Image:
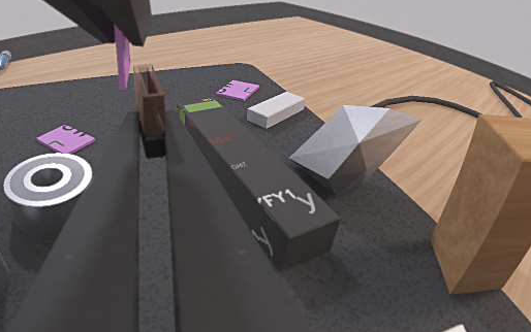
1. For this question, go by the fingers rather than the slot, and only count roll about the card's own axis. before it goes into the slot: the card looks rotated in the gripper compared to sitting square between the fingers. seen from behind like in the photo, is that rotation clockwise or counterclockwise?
counterclockwise
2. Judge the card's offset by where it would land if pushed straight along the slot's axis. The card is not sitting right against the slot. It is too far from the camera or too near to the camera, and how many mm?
Too far from the camera, by 3 mm.
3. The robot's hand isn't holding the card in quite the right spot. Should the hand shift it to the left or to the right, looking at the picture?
It should shift it to the right.
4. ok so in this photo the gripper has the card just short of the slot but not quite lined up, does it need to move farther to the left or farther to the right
farther to the right
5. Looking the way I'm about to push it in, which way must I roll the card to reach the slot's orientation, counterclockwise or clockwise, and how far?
Counterclockwise, 9°.
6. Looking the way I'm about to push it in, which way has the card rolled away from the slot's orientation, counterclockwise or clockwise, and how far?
Clockwise, 9°.
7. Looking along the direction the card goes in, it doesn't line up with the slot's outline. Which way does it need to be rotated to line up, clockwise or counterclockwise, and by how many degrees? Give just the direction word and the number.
counterclockwise 9
